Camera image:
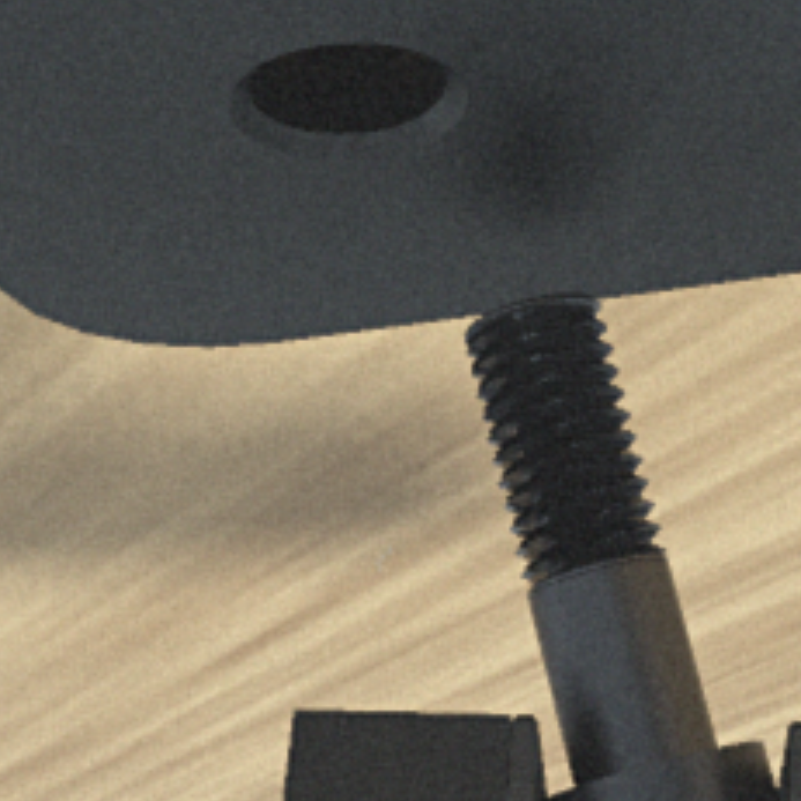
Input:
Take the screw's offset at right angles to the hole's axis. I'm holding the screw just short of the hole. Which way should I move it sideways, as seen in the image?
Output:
Left.
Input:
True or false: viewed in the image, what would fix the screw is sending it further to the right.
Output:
False
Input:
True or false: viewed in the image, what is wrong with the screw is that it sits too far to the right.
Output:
True
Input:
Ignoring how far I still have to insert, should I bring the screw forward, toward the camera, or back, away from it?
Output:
I should bring it forward.
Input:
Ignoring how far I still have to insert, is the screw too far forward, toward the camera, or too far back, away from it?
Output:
It's too far back.
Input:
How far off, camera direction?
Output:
17.6 mm too far from the camera.
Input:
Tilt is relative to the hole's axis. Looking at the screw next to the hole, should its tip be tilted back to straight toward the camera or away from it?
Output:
Its tip should be tilted back away from the camera.
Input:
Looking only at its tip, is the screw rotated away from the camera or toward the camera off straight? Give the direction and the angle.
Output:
Toward the camera, 7°
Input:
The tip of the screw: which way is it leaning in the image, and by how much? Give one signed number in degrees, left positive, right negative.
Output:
9°
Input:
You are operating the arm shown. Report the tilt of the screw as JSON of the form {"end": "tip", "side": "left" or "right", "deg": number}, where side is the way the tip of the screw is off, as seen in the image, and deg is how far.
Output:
{"end": "tip", "side": "left", "deg": 9}
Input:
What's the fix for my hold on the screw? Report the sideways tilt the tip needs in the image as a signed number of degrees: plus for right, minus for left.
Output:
9°
